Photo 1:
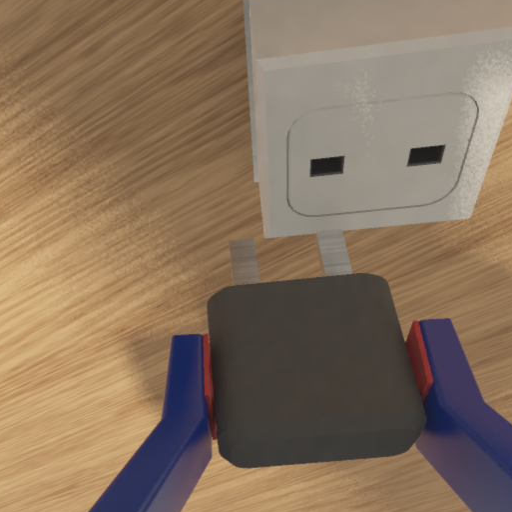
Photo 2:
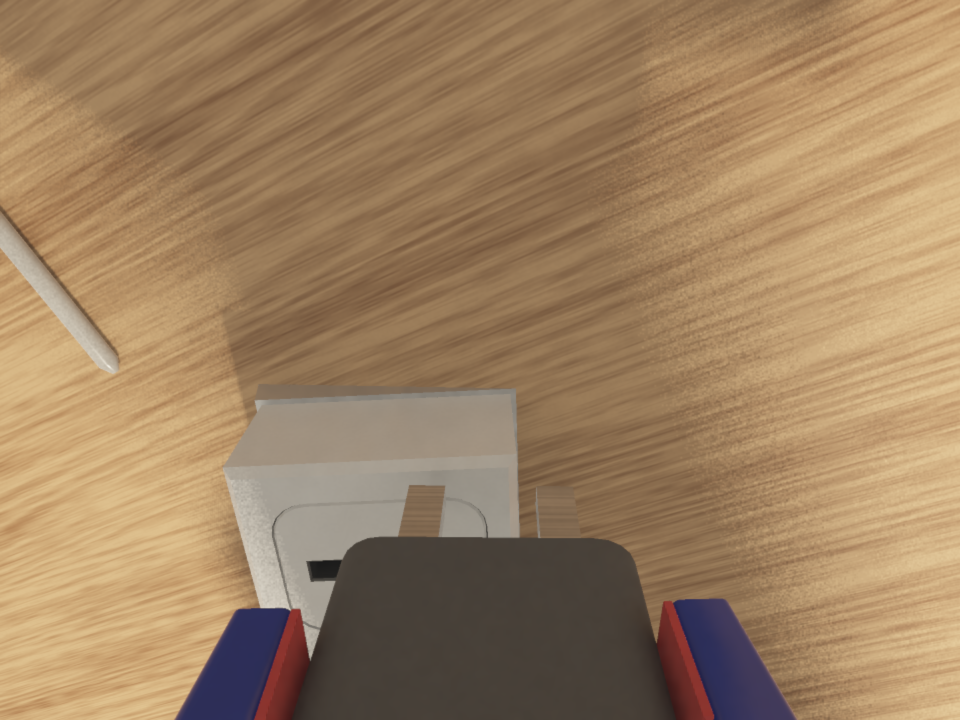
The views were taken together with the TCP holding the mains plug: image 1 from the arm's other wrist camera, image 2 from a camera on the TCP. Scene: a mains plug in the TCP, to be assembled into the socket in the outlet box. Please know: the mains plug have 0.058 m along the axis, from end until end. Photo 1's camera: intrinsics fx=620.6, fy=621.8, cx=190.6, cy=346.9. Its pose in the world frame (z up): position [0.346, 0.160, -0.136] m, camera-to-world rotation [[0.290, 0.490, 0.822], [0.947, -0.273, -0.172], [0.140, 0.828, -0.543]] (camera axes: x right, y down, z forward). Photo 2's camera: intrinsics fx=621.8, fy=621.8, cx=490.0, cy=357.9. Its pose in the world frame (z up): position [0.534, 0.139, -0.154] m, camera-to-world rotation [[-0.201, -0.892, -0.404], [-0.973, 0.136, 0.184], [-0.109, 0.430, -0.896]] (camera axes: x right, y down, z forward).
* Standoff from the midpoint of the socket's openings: 0.0034 m
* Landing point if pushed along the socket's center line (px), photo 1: [283, 228]
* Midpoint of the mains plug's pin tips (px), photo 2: [490, 493]
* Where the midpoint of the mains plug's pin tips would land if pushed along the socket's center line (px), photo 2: [490, 481]
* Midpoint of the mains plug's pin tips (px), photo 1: [284, 238]
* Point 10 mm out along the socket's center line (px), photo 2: [377, 609]
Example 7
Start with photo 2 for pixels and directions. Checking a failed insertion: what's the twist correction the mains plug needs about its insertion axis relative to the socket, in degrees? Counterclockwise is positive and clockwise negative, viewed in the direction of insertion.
2°
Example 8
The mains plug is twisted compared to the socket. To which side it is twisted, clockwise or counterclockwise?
Clockwise
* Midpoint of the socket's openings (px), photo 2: [385, 568]
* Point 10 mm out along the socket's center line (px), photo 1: [383, 192]
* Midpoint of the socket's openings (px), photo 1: [376, 161]
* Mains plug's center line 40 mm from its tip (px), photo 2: [484, 710]
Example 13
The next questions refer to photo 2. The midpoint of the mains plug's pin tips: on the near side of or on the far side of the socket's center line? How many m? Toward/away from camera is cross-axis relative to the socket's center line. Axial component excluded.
Near side, 0.0221 m
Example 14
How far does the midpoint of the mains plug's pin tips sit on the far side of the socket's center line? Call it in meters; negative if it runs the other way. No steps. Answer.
-0.0221
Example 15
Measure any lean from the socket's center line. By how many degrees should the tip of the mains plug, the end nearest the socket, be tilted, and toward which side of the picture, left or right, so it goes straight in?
2° to the left
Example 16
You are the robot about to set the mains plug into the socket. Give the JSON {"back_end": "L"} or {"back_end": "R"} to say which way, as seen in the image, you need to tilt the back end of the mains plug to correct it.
{"back_end": "R"}
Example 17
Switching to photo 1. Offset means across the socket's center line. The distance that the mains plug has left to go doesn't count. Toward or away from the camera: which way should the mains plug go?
Toward the camera
